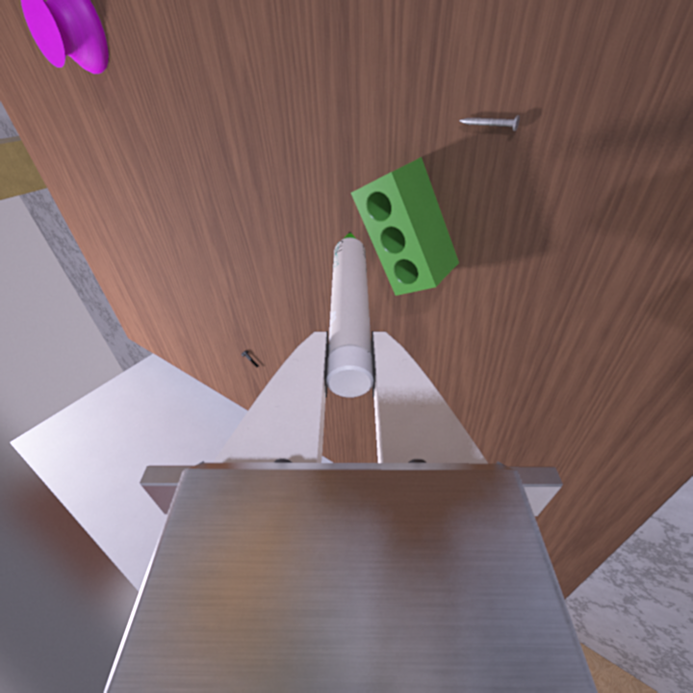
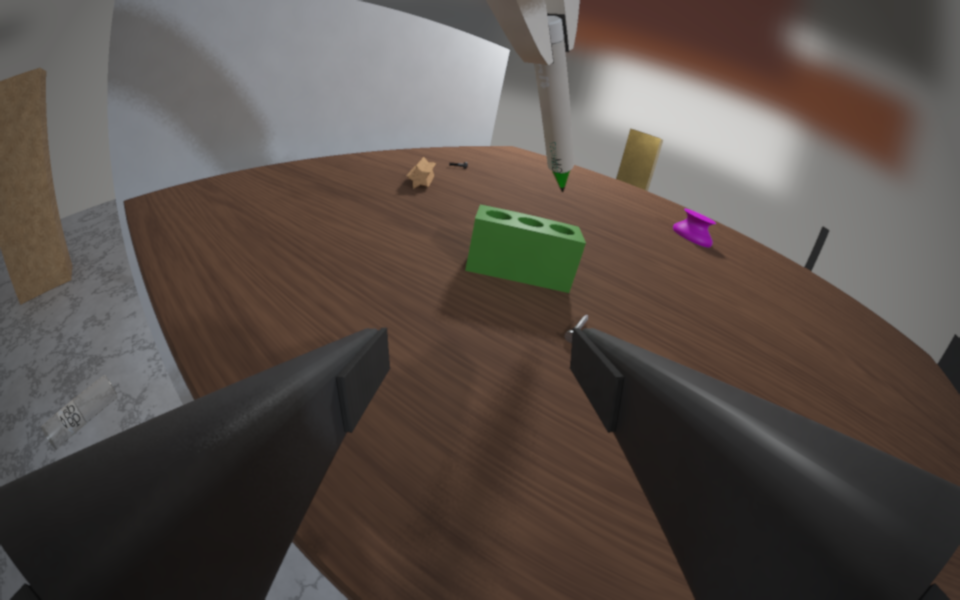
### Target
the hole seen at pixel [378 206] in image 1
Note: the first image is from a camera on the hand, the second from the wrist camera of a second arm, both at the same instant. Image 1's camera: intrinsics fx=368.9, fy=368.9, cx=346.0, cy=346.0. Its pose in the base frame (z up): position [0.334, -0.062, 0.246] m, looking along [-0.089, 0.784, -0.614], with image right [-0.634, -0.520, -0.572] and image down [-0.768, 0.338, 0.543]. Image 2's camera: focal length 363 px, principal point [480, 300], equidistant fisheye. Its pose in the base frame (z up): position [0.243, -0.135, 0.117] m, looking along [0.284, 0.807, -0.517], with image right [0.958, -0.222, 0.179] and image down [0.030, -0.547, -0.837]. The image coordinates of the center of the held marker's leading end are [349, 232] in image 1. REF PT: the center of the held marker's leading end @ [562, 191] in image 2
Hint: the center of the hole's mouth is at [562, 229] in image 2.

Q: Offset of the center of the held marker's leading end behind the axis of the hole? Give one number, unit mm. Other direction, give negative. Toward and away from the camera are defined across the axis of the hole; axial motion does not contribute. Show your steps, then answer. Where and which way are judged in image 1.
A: Image 1: leading end at [349, 232], hole at [378, 206]
Image 2: leading end at [562, 191], hole at [562, 229]
Let g be the gap along the axis, d the offset away from image 1's camera, and s the offset downward in image 1
s ≈ 4.3 mm
In image 1 it looks 22.7 mm out along the axis: 0.59 g + 0.81 d - 0.01 s = 22.7
In image 2 it looks 26.4 mm out along the axis: 0.96 g + 0.28 d - 0.09 s = 26.4
Solving: g = 25.0 mm, d = 9.8 mm
Final answer: 9.8

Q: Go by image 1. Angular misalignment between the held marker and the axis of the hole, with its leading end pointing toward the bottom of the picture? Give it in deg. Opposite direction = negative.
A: -22

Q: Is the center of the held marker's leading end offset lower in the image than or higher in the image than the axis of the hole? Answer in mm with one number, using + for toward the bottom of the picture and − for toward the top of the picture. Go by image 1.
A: 4.3

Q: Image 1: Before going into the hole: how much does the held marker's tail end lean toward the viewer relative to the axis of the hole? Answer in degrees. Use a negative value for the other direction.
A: 28
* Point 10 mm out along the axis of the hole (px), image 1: [370, 211]
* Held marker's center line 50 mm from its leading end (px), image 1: [349, 276]
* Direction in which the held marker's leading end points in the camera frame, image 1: [0.01, -0.68, 0.73]
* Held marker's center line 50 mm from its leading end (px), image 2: [557, 133]
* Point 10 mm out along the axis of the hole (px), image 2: [565, 216]
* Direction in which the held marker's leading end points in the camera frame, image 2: [0.21, 0.52, 0.83]
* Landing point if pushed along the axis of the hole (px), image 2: [553, 223]
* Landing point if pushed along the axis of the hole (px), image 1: [371, 219]
